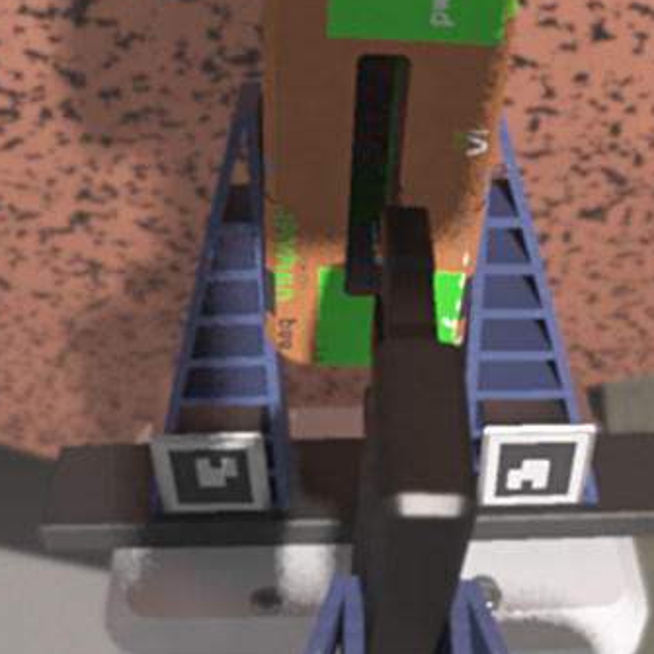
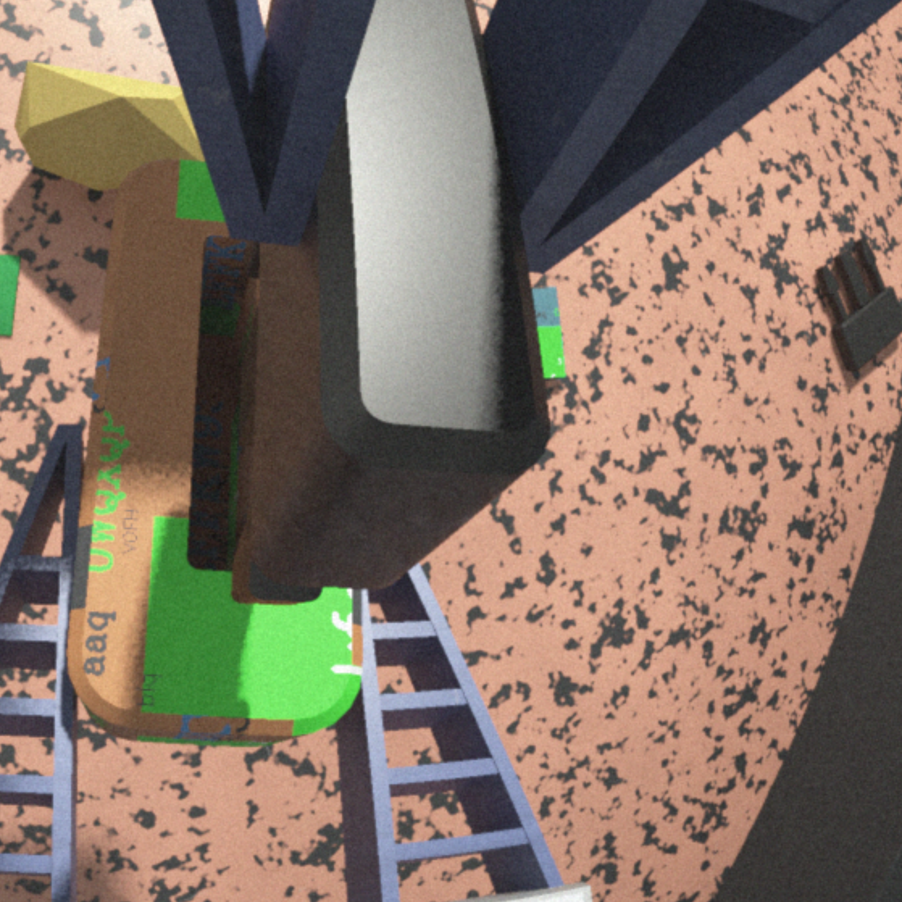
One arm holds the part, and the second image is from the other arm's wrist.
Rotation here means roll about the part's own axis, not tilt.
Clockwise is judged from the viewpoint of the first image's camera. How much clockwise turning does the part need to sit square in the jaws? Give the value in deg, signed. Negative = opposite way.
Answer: 0
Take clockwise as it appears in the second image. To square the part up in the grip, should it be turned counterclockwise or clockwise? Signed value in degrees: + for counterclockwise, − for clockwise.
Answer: 0
